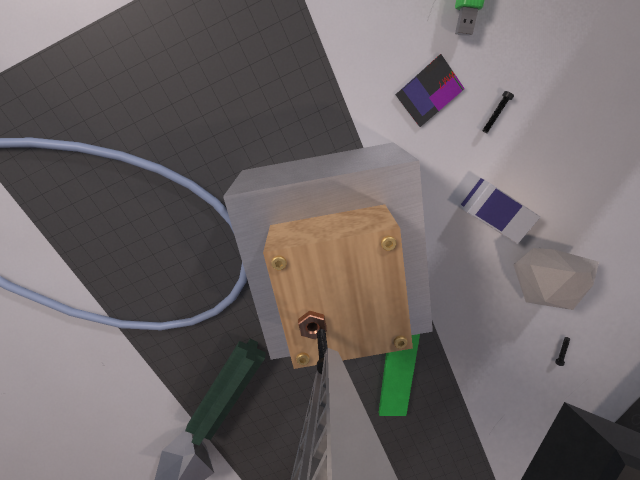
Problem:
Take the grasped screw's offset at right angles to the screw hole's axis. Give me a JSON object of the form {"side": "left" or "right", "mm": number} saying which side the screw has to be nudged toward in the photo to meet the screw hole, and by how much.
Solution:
{"side": "left", "mm": 3.7}
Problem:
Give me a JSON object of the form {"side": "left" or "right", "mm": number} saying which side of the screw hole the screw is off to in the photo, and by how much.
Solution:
{"side": "right", "mm": 3.7}
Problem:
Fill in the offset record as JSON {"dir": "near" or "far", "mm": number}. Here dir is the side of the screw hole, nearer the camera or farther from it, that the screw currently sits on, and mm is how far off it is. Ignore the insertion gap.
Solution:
{"dir": "far", "mm": 1.8}
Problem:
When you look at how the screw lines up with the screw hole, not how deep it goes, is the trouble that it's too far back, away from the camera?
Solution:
Yes
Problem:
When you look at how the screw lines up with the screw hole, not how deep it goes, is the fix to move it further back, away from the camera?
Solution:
No
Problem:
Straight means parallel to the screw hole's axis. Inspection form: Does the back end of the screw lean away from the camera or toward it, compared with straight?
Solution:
The back end leans 3.3° toward the camera.
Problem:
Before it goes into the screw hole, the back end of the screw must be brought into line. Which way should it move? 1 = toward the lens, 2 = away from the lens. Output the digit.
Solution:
2
